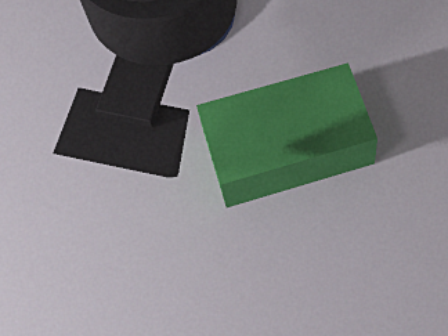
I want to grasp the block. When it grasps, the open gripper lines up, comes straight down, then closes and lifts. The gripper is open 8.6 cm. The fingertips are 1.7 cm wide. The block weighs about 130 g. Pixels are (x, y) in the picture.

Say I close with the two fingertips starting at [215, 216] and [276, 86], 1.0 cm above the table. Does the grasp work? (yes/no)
yes
